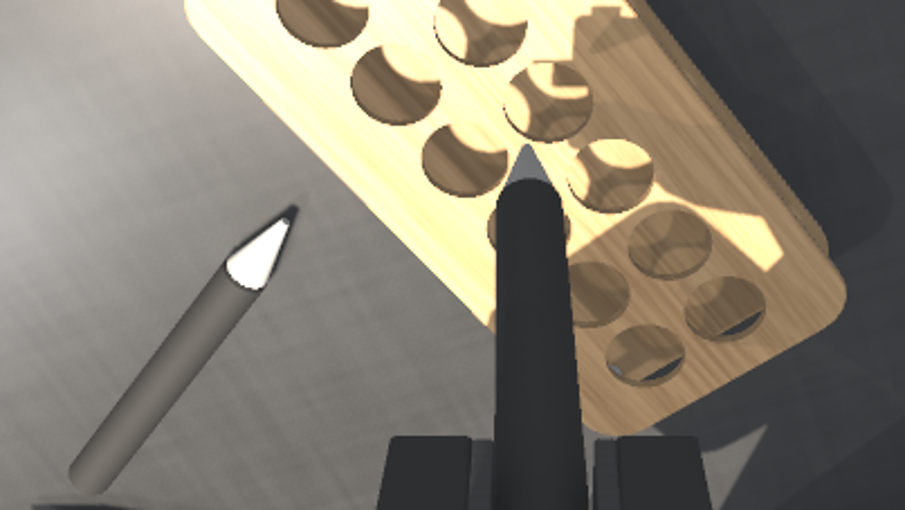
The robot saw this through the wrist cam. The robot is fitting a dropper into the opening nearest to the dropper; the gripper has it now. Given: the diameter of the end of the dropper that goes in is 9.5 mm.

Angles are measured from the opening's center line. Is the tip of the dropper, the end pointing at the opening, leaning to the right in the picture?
No
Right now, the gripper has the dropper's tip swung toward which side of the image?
Left
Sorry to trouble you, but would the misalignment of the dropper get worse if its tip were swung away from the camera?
No
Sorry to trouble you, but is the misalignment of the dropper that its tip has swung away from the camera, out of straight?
No
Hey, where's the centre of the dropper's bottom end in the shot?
(526, 148)
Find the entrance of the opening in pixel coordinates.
(548, 103)
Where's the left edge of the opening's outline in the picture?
(502, 103)
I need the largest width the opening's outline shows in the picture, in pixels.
91
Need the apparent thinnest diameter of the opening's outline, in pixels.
80
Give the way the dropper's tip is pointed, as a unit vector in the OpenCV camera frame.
[-0.04, -0.49, 0.87]
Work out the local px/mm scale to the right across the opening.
5.5
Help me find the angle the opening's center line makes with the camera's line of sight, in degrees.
27
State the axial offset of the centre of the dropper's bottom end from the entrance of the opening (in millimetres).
16
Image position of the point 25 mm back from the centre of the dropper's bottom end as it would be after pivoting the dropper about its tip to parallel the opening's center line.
(524, 233)
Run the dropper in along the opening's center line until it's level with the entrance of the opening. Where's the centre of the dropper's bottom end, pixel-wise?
(528, 103)
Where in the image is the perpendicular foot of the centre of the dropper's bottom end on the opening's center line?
(548, 148)
